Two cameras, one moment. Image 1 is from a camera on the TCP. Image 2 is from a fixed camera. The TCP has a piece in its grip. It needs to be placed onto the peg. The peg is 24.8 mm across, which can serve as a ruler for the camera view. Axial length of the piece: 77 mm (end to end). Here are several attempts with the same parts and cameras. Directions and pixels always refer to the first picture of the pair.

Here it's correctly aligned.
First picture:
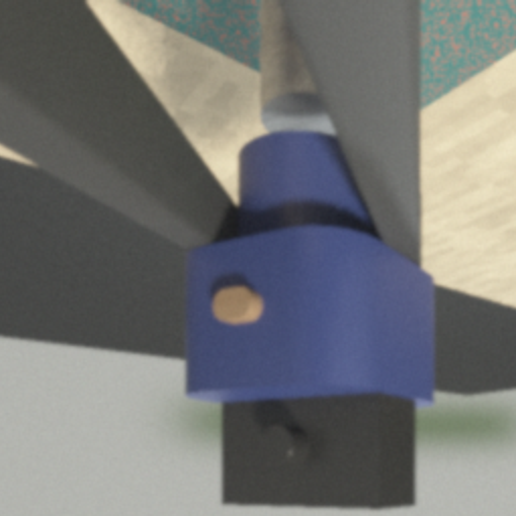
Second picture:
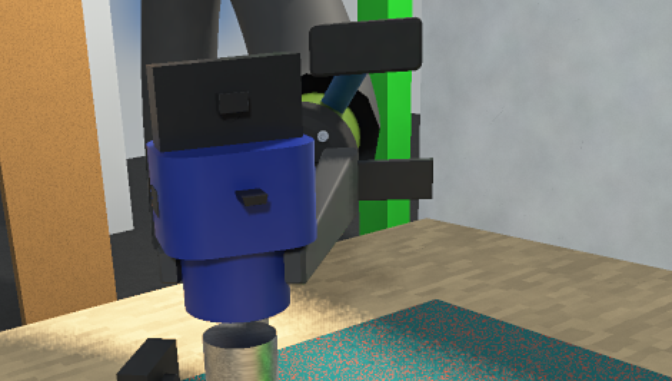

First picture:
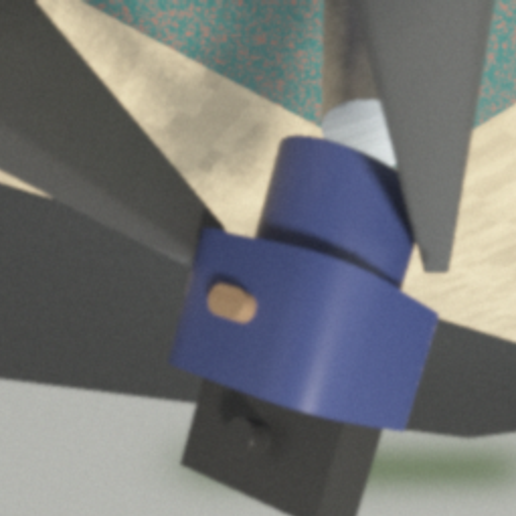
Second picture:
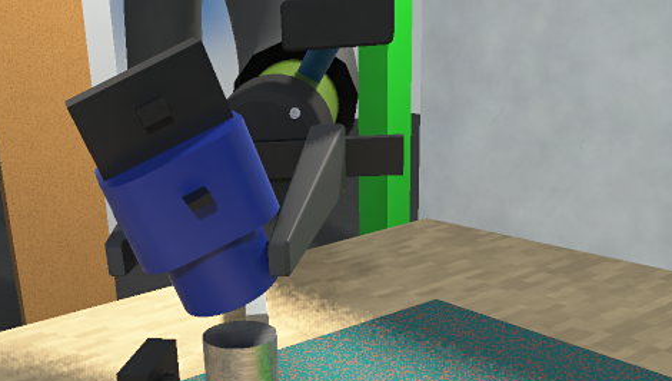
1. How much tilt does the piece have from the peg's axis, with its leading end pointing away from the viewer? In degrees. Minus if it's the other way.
-13

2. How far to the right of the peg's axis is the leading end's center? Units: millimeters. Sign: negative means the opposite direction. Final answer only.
-4.1

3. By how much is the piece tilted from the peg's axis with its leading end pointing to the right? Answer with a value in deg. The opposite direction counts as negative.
15
